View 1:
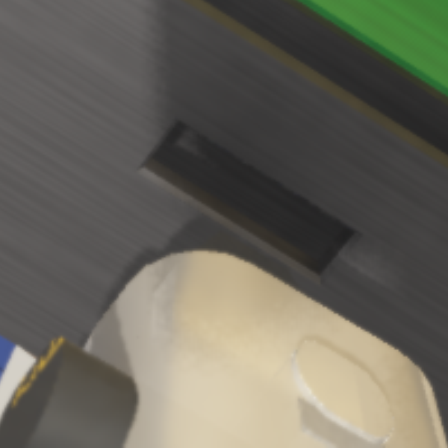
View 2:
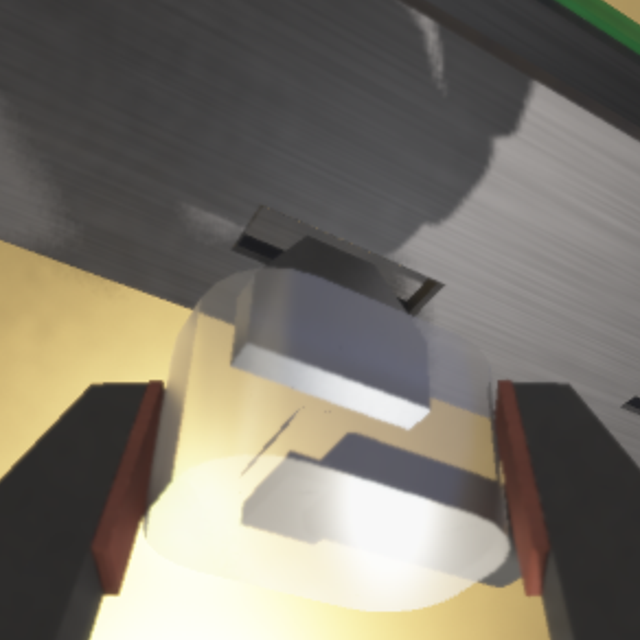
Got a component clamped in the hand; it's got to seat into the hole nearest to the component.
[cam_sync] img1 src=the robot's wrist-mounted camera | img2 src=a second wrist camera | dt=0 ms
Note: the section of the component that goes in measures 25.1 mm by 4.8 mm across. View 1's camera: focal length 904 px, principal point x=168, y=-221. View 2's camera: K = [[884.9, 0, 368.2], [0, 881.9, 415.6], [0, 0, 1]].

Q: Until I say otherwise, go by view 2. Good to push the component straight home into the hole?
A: Not yet. Shift the component 5 mm away from the viewer. Then push it straight in.

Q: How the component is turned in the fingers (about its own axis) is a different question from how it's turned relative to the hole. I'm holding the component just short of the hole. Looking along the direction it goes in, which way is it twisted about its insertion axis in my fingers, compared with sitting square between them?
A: Clockwise

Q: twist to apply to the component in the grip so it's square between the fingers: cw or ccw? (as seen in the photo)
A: ccw
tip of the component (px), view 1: x=250, y=255
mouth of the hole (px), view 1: x=249, y=203
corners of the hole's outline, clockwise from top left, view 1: x=177, y=124, x=356, y=235, x=319, y=279, x=143, y=170
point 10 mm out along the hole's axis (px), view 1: x=252, y=257
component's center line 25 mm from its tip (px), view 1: x=259, y=429
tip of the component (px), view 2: x=337, y=254
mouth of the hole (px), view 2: x=340, y=267
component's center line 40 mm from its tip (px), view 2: x=330, y=507
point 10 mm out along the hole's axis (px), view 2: x=340, y=319
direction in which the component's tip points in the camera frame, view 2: [0.00, -0.81, 0.59]
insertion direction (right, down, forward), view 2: [-0.01, -0.81, 0.58]
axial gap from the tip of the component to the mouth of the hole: 3 mm
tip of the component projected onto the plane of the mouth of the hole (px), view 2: x=337, y=239
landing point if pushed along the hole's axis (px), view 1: x=249, y=239
